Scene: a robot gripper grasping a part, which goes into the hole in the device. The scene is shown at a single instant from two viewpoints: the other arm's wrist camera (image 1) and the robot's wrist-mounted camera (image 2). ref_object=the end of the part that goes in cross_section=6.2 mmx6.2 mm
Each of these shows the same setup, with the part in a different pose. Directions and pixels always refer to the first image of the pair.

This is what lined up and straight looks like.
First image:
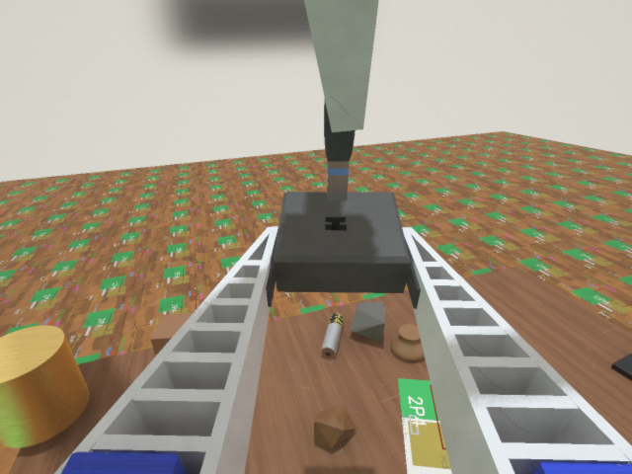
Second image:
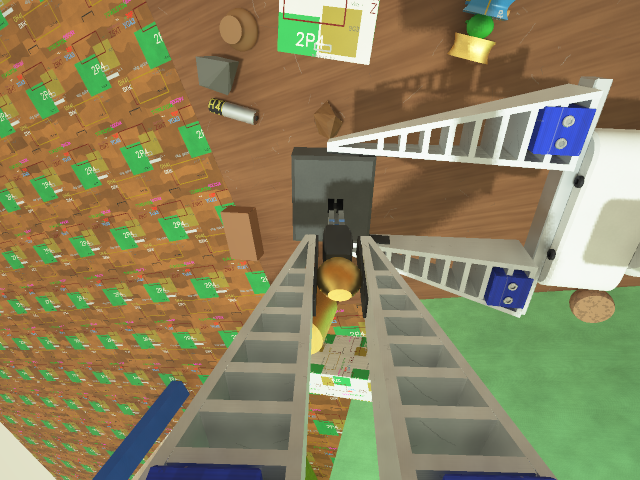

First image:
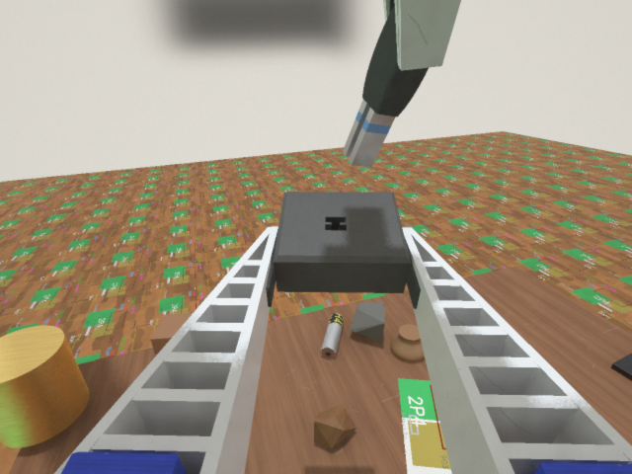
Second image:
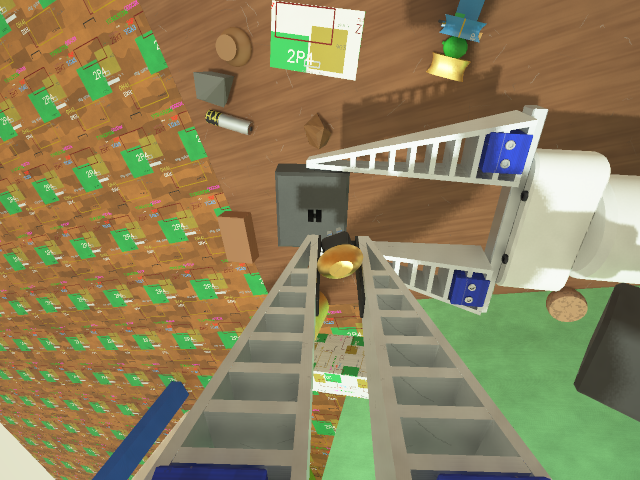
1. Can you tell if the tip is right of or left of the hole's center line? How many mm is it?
right, 5.2 mm
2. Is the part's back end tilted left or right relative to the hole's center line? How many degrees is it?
right, 18°
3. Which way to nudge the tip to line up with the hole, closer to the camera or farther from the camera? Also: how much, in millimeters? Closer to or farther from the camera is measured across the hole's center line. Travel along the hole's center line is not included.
farther, 9.8 mm
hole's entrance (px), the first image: (335, 223)
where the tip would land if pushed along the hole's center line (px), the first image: (350, 244)

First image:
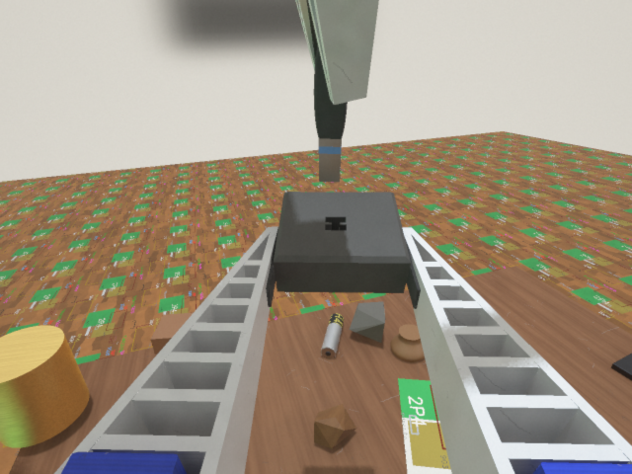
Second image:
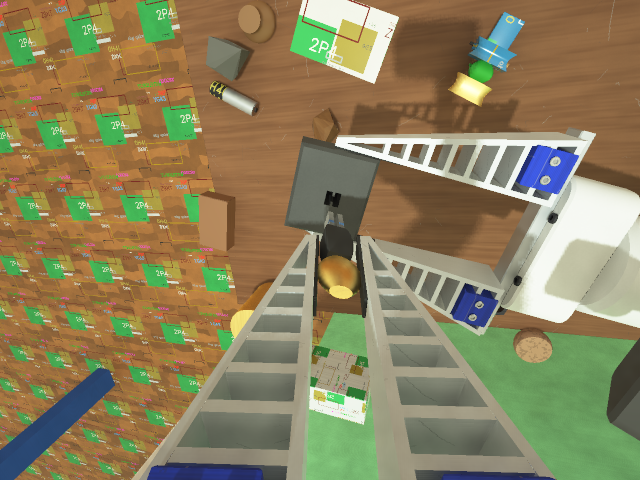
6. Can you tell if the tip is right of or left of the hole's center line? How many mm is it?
left, 2.3 mm
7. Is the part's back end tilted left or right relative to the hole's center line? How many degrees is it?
0°
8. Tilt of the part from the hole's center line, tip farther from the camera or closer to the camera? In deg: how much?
farther, 1°
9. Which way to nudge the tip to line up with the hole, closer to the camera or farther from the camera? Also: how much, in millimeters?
farther, 0.5 mm
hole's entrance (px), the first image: (335, 223)
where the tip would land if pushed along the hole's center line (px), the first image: (328, 224)

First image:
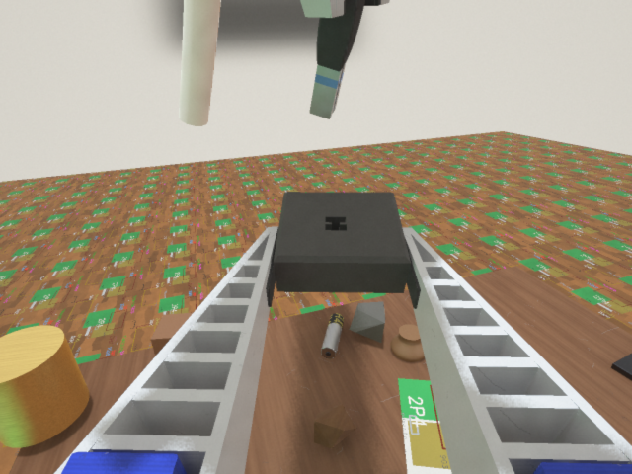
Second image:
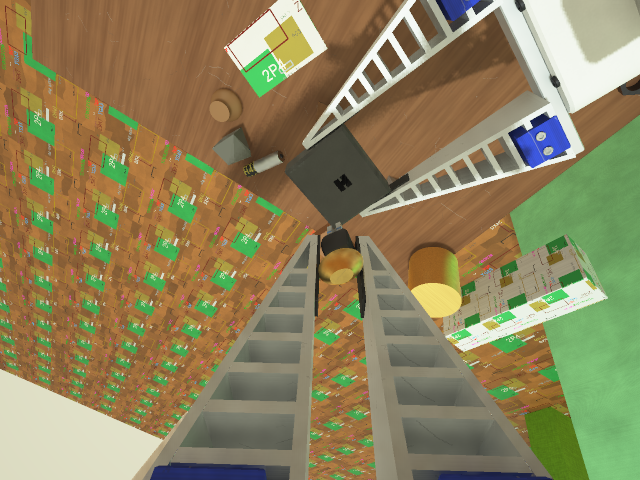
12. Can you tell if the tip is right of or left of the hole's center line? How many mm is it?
left, 4.8 mm
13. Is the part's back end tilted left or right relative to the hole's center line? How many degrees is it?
right, 10°
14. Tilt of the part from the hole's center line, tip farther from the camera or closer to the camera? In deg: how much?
farther, 8°
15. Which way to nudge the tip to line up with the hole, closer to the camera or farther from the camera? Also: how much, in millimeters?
closer, 8.9 mm
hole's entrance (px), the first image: (335, 223)
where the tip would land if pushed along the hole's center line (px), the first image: (322, 207)

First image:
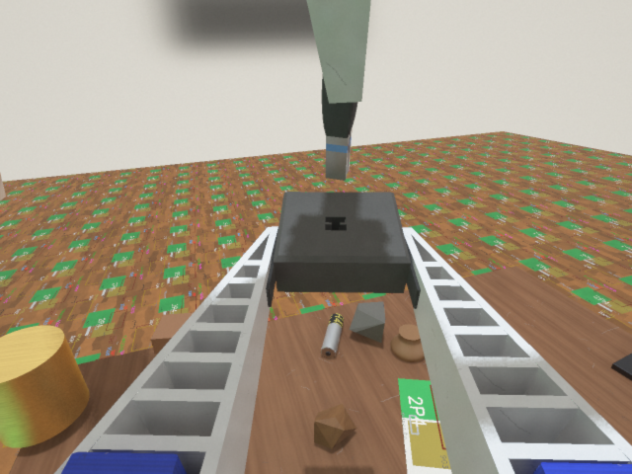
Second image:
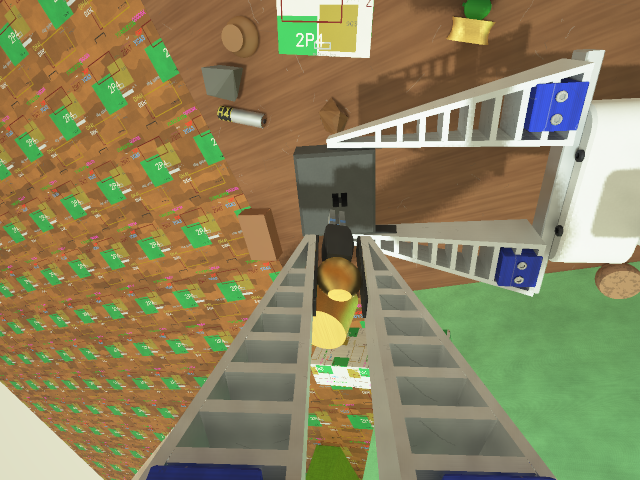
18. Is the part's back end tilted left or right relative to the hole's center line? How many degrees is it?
right, 1°
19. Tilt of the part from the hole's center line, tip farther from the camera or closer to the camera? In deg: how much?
farther, 1°
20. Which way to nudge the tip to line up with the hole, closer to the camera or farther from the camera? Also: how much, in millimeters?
closer, 2.0 mm
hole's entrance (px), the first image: (335, 223)
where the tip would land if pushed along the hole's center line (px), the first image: (335, 219)
